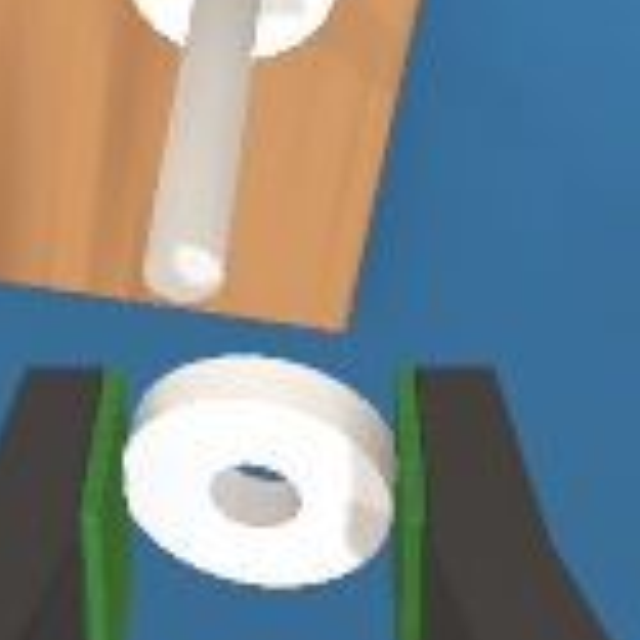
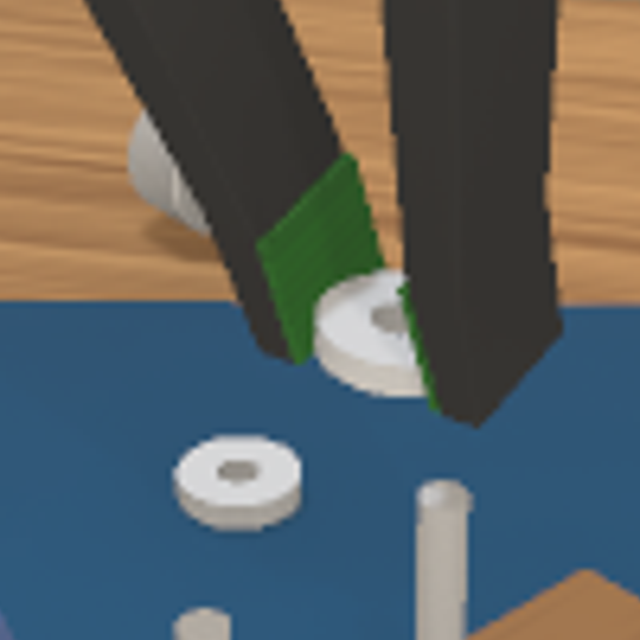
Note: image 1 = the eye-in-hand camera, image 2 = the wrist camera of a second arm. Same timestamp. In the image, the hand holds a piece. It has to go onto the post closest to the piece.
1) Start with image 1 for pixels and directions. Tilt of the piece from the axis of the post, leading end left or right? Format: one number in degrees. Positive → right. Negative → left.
5
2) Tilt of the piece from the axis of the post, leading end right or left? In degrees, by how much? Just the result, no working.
right, 5°
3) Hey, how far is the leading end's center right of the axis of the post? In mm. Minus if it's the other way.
8.1
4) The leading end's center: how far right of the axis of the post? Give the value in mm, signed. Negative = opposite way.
8.1
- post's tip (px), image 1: (182, 273)
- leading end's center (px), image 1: (265, 449)
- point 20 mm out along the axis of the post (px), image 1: (151, 465)
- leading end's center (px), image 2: (396, 349)
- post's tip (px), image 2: (443, 495)
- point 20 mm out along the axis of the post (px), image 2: (447, 355)
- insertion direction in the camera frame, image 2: [-0.01, 0.80, 0.60]
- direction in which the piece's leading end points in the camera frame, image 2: [-0.07, 0.76, 0.65]
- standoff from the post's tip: 17.5 mm
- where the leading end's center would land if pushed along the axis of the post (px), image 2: (394, 470)
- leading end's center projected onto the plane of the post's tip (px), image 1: (284, 282)
